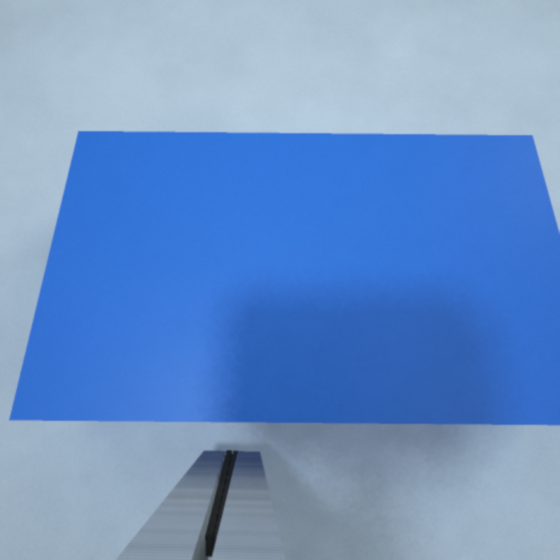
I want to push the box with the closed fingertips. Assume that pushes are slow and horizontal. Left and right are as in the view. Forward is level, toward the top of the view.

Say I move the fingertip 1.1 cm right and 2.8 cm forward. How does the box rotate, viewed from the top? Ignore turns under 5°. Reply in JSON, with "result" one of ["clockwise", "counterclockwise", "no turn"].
{"result": "no turn"}

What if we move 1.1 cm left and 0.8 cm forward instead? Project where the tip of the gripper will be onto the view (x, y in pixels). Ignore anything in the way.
(196, 426)

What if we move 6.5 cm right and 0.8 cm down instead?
(451, 454)
